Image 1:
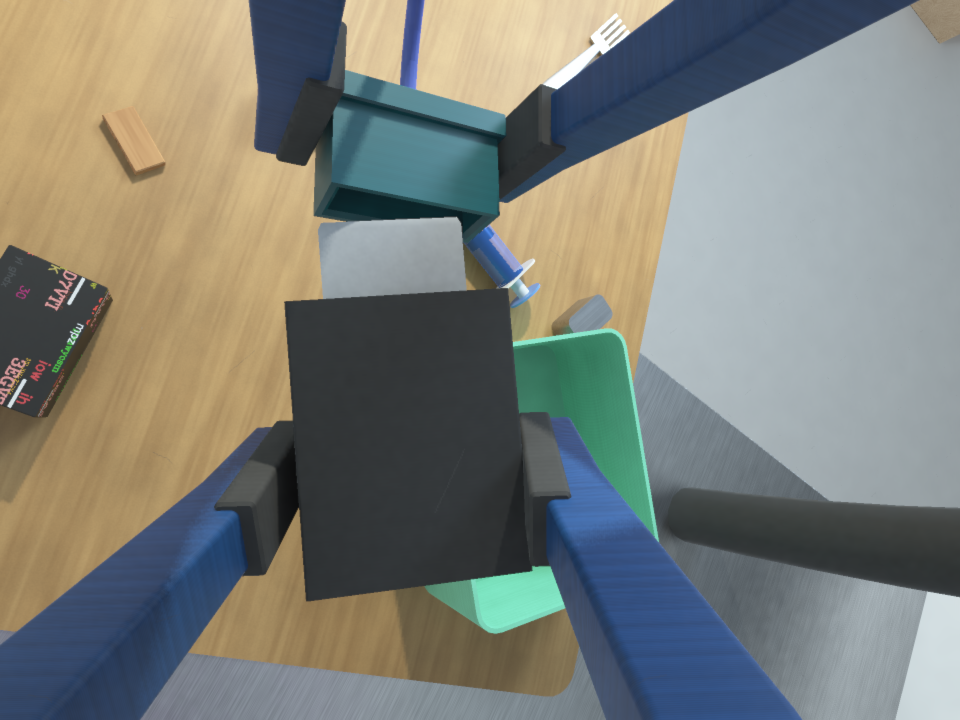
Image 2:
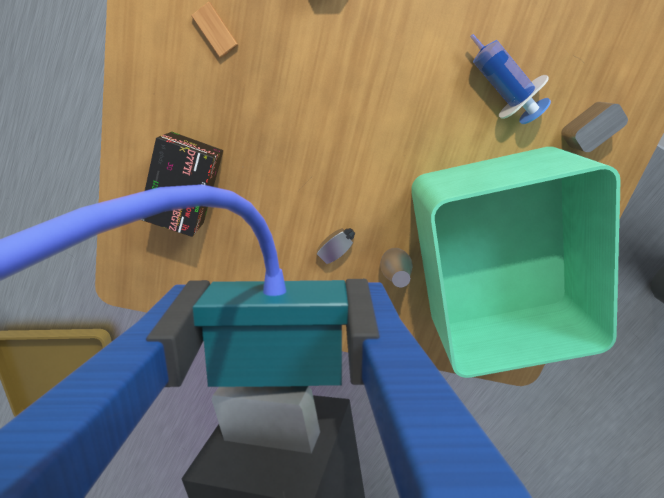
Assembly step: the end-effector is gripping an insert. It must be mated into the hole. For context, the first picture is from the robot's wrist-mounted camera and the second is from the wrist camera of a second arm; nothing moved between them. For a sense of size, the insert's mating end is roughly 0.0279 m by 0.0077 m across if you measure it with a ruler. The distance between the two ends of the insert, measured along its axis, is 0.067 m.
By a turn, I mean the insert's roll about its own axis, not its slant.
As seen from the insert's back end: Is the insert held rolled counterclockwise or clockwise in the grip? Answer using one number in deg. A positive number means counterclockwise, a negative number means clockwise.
-9.5
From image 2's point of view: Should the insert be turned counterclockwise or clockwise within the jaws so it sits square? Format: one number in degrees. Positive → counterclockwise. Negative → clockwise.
-9.5
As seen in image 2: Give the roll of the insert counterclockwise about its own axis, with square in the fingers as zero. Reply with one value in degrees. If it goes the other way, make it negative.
9.5
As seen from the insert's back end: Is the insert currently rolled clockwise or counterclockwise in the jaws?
Clockwise
